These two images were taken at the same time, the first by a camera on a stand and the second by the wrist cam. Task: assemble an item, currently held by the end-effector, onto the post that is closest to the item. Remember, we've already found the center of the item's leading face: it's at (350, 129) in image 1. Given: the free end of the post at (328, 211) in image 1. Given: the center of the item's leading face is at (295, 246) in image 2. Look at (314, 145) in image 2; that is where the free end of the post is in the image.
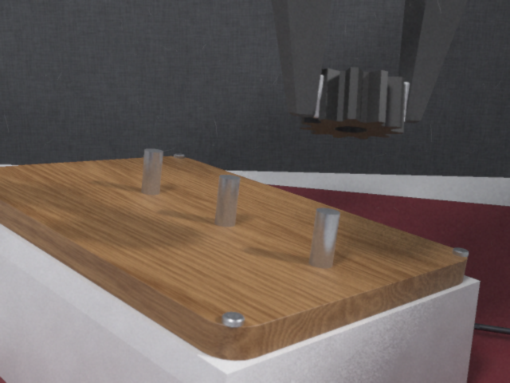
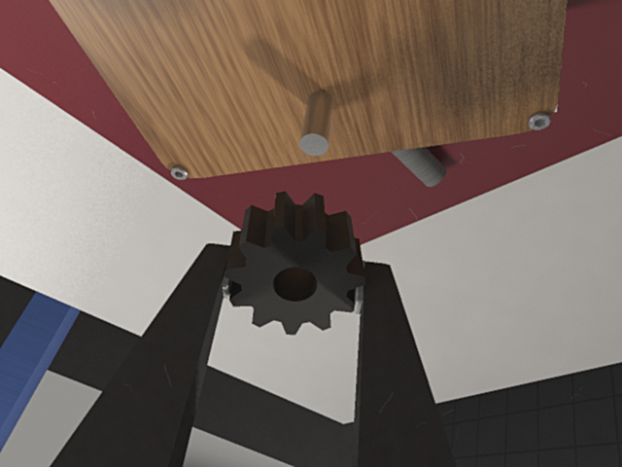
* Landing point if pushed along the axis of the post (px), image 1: (337, 218)
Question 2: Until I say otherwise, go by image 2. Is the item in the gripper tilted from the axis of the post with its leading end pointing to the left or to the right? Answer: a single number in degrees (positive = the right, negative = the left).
-5
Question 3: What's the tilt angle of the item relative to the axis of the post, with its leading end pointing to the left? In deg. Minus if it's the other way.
5
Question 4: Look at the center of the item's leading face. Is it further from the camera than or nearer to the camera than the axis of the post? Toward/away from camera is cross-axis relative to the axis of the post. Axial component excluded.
Further
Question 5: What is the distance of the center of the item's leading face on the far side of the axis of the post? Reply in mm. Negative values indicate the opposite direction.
9.3
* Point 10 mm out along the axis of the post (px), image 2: (310, 167)
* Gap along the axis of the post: 33.1 mm
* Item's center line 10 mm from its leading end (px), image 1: (352, 101)
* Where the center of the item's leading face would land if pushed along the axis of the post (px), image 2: (308, 165)
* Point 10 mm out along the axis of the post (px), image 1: (331, 185)
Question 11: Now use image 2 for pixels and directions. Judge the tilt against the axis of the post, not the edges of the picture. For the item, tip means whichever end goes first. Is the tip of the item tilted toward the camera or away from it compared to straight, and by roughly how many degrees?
Away from the camera, 19°
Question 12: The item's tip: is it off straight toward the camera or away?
Away, by 19°.
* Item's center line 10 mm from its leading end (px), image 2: (295, 267)
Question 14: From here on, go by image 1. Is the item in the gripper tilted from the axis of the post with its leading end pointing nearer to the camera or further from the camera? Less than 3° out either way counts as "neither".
Nearer
